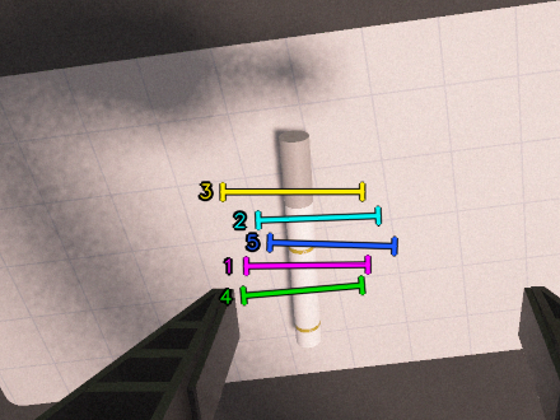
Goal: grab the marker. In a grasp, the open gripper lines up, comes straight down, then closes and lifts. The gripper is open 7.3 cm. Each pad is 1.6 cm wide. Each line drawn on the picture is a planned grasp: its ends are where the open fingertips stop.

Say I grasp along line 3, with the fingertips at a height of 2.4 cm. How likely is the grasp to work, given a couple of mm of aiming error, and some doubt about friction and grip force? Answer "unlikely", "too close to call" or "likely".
unlikely
